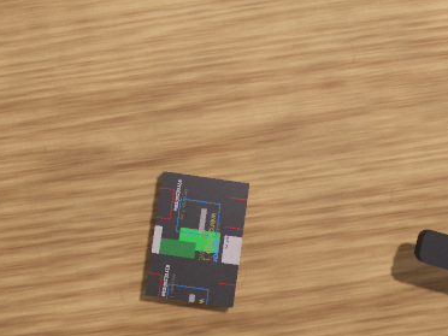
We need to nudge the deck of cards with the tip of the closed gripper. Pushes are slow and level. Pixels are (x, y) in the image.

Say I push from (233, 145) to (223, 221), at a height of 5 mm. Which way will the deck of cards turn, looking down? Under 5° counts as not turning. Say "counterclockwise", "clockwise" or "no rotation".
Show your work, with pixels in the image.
In the image, it goes mostly down.
The center of mass is at (197, 238).
The push's line passes right of the center of mass.
Pushing down, right of the center of mass, turns it clockwise.
Answer: clockwise
